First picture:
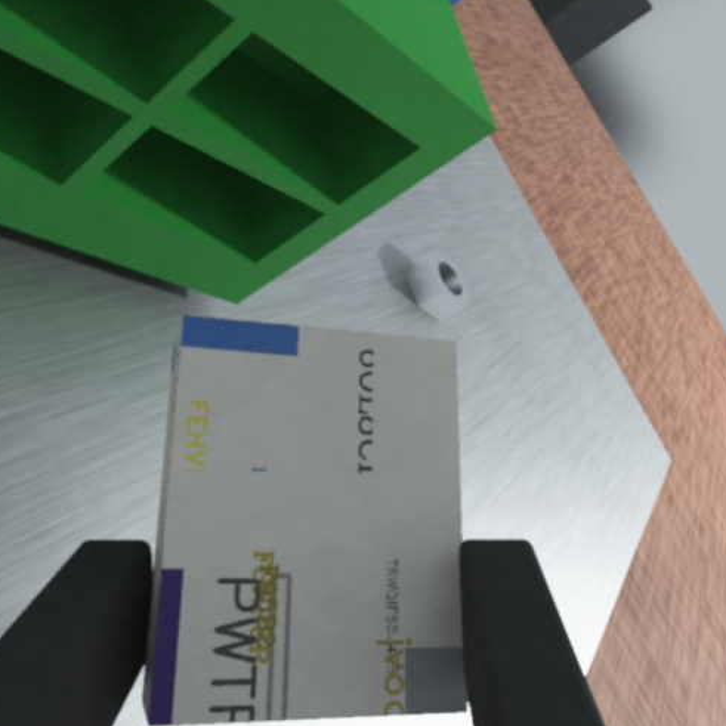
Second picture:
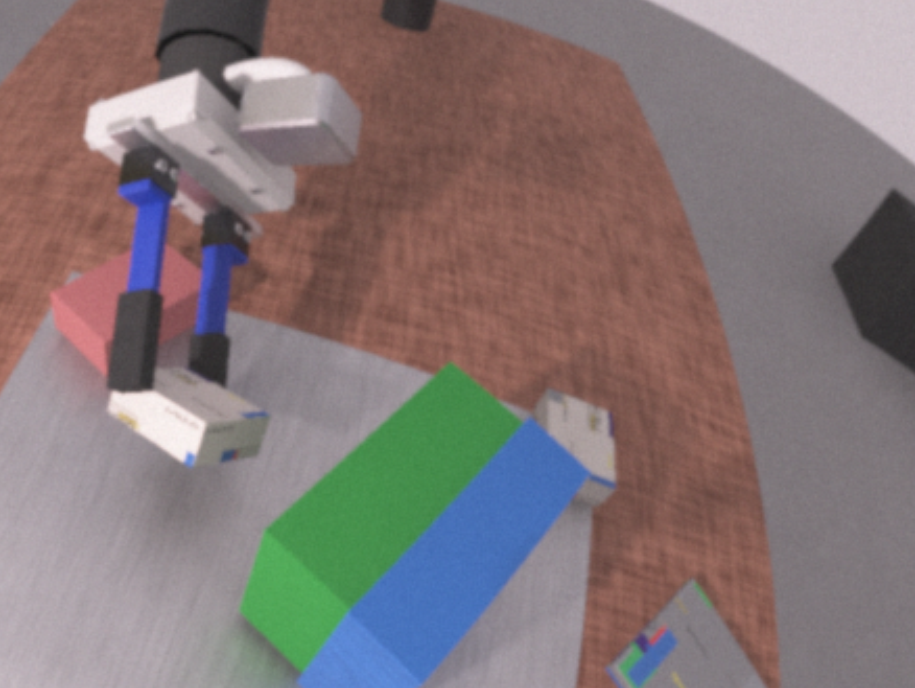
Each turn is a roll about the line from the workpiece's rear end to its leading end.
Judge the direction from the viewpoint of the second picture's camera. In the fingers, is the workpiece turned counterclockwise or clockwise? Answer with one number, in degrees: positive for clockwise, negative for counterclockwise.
-20
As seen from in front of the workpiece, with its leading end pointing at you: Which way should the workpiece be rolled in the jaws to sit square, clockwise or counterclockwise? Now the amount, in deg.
20° clockwise
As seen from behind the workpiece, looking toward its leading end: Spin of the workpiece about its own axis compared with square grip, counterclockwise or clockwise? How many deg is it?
20° clockwise
